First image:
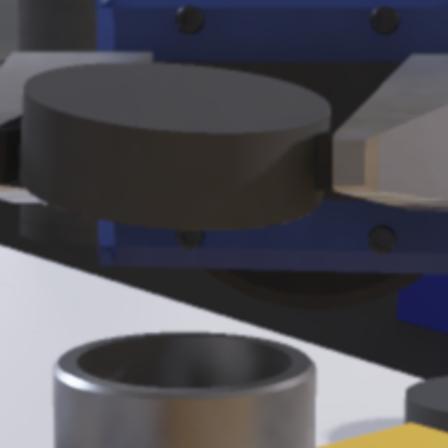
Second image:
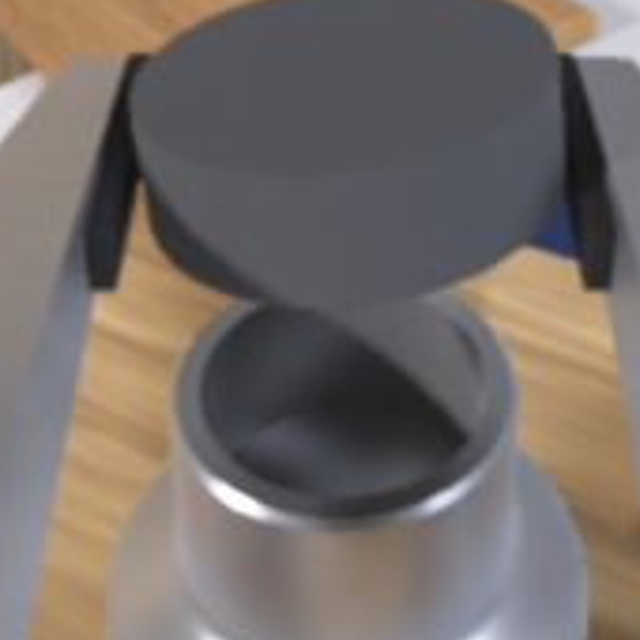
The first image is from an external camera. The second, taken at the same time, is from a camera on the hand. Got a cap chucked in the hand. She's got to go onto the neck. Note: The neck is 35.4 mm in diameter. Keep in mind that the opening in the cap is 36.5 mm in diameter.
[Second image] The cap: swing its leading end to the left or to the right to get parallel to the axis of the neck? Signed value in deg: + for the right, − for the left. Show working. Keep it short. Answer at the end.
Leading end at [357, 181]
10 mm back along its center line: [346, 86]
If it were straight, that would be at [355, 90]
The difference has a component of 9.6 px to the left
At about 10.7 px/mm, that's 9.6 / 10.7 = 0.9 mm
Its upper end leans asin(0.9 / 10) = 5° that way, so its leading end points to the right
So: -5
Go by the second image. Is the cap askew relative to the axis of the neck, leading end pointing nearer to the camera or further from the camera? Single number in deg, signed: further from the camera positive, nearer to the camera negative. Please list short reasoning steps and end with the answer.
If it were straight, the cap would be seen about 55° from end-on
It's seen about 60° from end-on
Its upper end leans 60 - 55 = 5° further from the camera, so its leading end points nearer to the camera
So: -5
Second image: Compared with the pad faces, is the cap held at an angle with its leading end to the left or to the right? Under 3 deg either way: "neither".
Right
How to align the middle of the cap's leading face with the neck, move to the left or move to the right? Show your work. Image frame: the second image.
Leading end at [357, 181], neck at [343, 379]
Gap along the axis ≈ 23.5 mm
Pushed straight on, it lands at [360, 376]
Its miss has a component of 16.6 px to the right
Scale that way ≈ 9.85 px/mm
Offset = 16.6 / 9.85 = 1.7 mm
So: Left
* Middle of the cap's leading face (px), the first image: [171, 187]
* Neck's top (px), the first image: [184, 360]
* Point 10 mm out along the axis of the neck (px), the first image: [184, 287]
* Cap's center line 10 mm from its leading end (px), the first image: [176, 113]
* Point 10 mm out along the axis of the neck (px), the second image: [342, 299]
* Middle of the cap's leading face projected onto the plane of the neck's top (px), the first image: [171, 360]
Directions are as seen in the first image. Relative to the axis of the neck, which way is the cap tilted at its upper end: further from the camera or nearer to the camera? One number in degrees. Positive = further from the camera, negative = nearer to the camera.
-6
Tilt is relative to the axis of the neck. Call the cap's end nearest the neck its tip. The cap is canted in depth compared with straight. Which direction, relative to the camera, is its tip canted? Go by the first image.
Away from the camera
